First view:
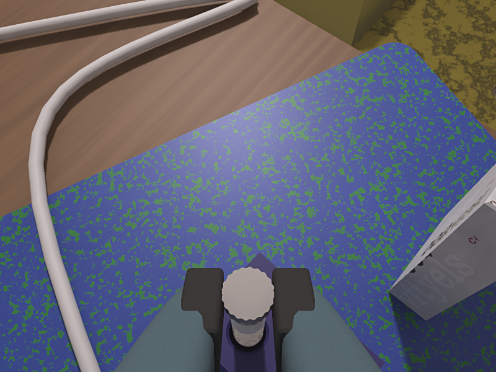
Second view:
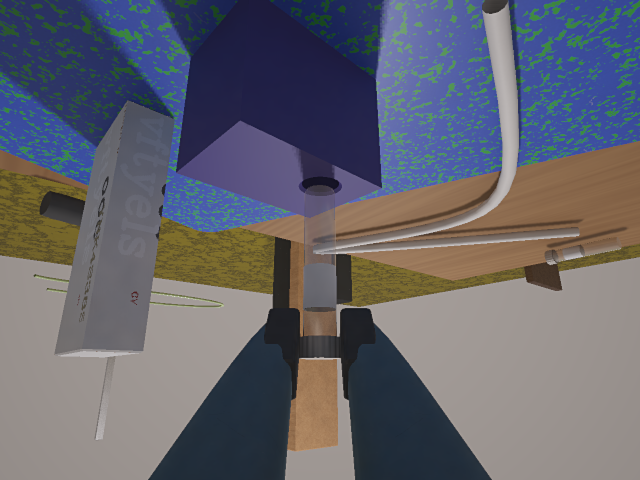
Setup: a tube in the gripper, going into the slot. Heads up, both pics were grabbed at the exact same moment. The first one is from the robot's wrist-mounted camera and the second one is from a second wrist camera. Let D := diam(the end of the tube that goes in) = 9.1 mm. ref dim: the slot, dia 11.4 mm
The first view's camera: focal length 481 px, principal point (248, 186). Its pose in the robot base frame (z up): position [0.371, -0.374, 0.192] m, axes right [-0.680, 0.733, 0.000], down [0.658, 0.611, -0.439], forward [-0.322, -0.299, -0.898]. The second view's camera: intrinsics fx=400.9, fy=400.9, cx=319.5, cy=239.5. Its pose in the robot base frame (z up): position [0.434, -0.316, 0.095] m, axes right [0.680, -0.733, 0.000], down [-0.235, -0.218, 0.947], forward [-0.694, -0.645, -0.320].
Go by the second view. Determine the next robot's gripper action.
It's lined up and straight, so push it straight in.
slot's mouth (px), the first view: (247, 332)
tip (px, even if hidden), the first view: (248, 331)
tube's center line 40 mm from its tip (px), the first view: (248, 302)
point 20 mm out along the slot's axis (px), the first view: (247, 319)
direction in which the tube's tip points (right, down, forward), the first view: [0.00, 0.44, 0.90]
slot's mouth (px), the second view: (320, 186)
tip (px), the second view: (319, 191)
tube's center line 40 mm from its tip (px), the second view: (319, 325)
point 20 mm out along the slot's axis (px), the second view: (320, 249)
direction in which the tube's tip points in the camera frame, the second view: [0.00, -0.95, 0.32]
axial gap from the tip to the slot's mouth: 1 mm
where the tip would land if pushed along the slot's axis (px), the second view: (319, 186)
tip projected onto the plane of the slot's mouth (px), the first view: (248, 332)
